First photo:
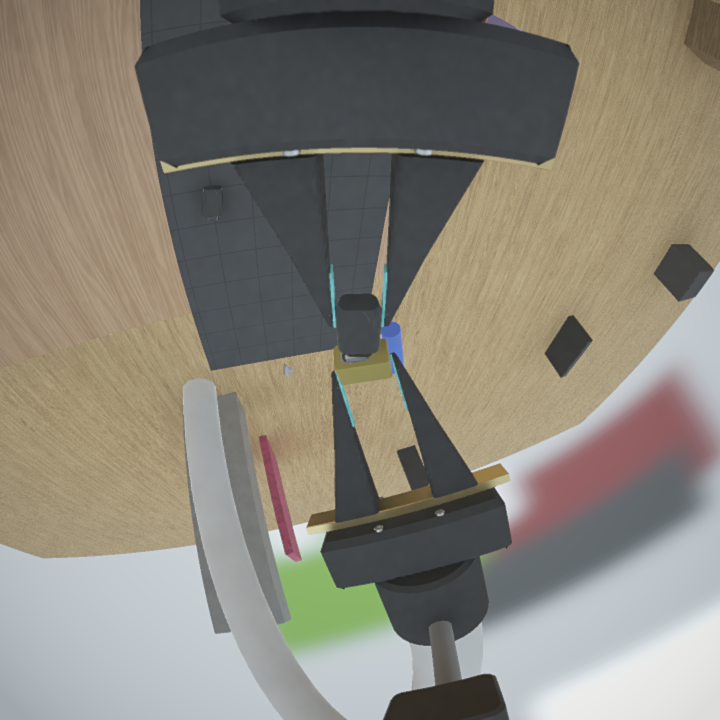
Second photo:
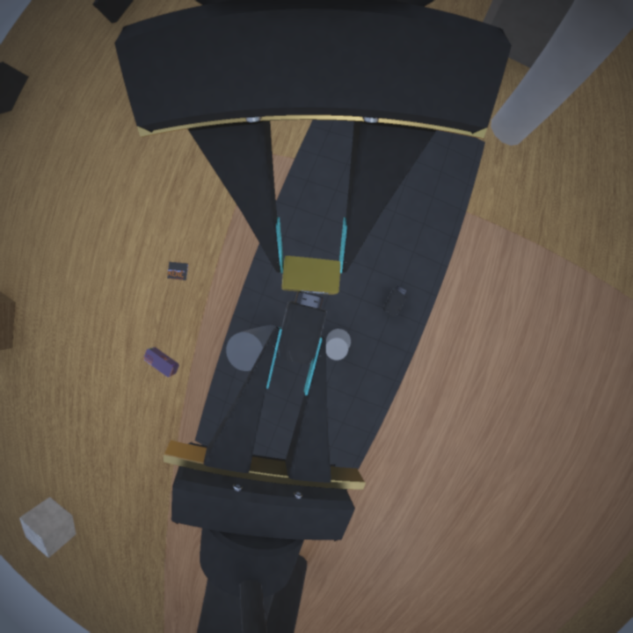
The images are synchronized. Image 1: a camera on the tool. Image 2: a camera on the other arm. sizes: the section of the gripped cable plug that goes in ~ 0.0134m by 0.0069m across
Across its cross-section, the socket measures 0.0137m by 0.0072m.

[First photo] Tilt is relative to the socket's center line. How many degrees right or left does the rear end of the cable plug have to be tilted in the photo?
9.6° left.
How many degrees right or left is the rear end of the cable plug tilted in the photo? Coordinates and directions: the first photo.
9.6° right.
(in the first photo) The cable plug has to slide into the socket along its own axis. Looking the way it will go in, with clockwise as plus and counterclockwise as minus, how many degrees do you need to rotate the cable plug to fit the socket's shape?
-4.2°
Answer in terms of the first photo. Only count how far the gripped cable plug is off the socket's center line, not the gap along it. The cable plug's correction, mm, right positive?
-2 mm
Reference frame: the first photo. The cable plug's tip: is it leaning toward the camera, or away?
toward
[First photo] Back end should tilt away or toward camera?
toward
